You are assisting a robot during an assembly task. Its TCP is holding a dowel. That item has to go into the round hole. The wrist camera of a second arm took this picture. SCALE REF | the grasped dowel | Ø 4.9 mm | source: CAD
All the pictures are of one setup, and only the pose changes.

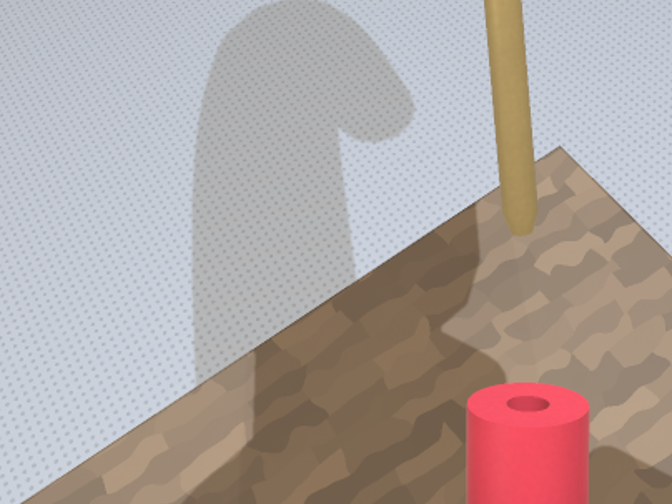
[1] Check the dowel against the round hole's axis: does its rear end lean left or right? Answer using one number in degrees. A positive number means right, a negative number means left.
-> -5
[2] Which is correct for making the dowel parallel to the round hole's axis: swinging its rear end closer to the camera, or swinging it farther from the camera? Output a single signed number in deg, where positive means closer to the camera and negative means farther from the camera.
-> -8
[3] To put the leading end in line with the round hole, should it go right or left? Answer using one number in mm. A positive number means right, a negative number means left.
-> 1

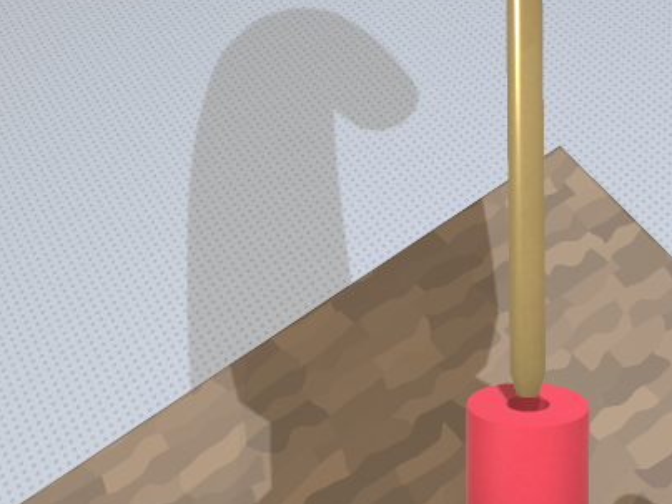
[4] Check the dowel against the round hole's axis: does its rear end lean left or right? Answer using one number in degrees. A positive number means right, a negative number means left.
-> -1
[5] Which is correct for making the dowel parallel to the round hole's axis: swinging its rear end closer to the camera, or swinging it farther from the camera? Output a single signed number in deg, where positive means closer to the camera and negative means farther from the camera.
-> 0
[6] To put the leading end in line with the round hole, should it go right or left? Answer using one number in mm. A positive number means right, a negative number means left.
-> 0

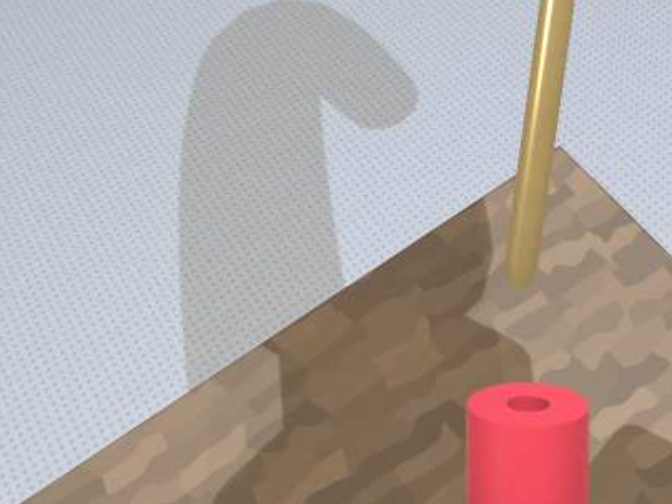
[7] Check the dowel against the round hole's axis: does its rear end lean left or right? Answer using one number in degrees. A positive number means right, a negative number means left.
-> 8
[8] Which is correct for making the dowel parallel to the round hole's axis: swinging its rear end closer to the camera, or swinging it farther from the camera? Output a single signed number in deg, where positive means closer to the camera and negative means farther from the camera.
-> -2
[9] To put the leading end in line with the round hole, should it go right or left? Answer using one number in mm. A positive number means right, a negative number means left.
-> 1

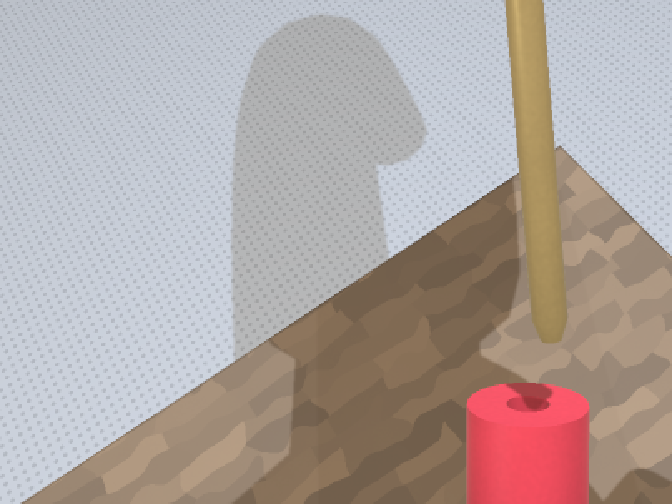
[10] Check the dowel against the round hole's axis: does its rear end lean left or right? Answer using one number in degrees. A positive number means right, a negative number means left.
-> -5
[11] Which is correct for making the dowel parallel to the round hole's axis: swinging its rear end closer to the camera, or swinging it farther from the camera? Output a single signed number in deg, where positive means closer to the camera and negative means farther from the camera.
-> -7
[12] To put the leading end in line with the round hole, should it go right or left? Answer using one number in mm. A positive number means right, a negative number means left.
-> -3

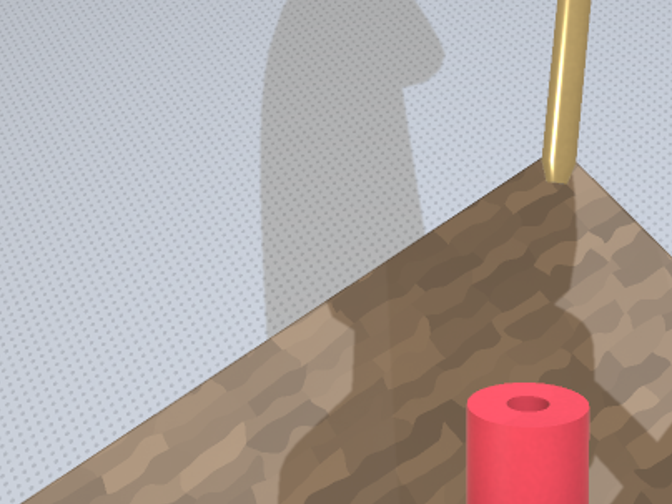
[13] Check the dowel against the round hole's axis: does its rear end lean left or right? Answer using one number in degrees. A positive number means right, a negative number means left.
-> 5
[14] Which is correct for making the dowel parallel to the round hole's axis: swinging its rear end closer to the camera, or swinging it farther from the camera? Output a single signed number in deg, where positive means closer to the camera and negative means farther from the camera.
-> 10
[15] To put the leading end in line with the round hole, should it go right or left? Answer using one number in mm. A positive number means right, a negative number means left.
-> -4

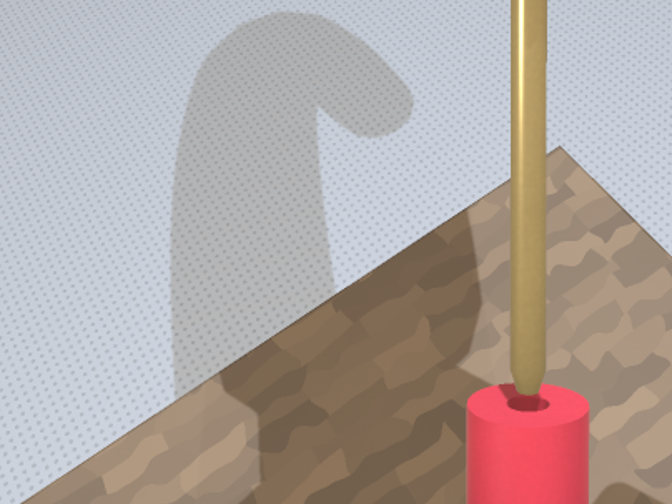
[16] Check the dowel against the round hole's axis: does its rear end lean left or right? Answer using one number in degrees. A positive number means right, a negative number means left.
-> 0
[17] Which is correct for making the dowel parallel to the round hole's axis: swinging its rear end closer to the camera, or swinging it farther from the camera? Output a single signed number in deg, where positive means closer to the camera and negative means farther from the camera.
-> 0
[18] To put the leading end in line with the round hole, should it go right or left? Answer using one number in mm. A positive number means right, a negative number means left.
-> 0

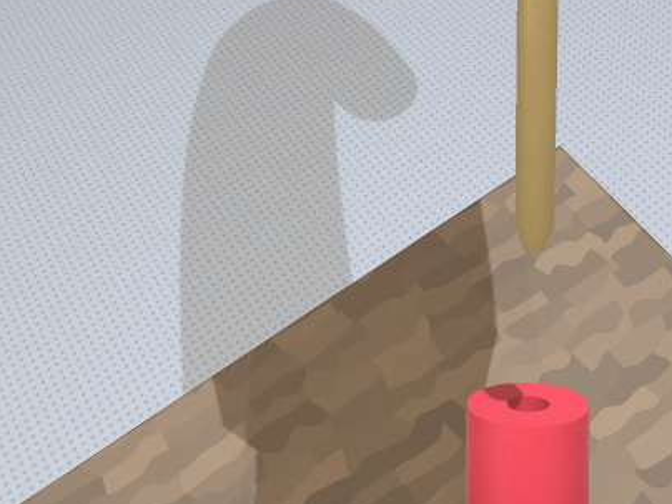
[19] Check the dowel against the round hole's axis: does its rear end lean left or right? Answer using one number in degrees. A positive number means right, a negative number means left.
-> 1
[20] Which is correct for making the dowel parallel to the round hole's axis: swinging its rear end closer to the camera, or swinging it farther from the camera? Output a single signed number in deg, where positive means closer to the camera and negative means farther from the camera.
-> -11
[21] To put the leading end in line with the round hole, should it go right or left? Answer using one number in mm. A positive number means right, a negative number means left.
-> -1

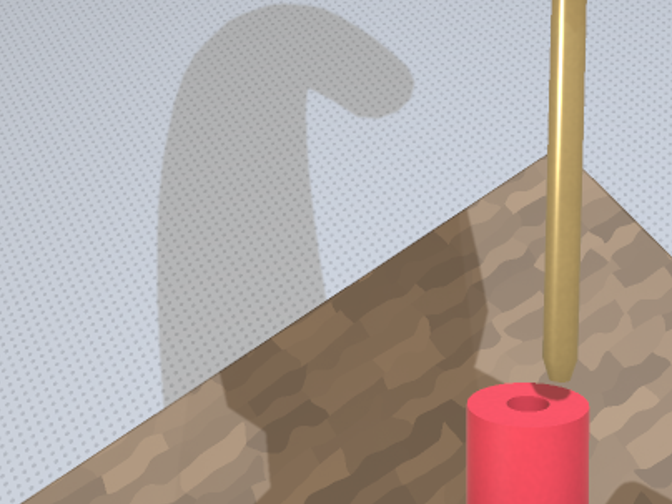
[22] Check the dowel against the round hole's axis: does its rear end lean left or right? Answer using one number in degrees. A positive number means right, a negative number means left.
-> 1
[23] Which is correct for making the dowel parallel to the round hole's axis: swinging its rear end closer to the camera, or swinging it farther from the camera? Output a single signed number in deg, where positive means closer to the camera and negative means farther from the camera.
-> 4
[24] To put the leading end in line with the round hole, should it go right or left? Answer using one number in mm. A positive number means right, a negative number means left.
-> -4
